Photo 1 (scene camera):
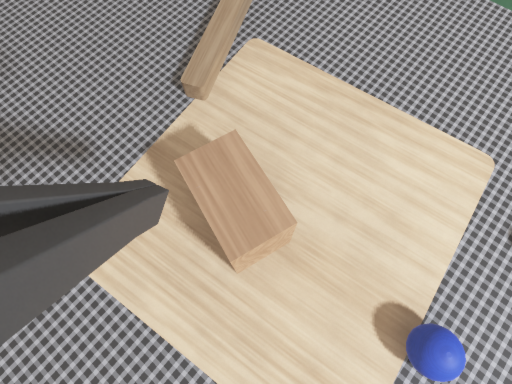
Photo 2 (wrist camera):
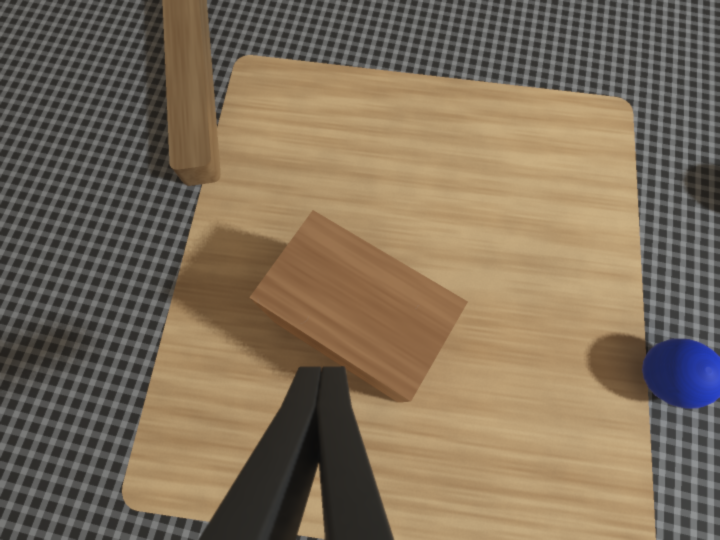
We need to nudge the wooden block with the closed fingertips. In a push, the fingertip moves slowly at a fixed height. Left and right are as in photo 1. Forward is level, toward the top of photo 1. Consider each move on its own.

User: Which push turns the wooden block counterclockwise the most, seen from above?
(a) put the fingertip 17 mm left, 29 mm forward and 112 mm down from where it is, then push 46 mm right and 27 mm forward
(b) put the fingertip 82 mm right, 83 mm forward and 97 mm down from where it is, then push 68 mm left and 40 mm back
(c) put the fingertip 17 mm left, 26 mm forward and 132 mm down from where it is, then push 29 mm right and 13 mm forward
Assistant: (b)

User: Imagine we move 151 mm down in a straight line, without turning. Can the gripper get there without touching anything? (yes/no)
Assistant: no

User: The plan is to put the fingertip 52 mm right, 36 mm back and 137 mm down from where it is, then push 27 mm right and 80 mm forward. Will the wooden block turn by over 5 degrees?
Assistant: Yes.
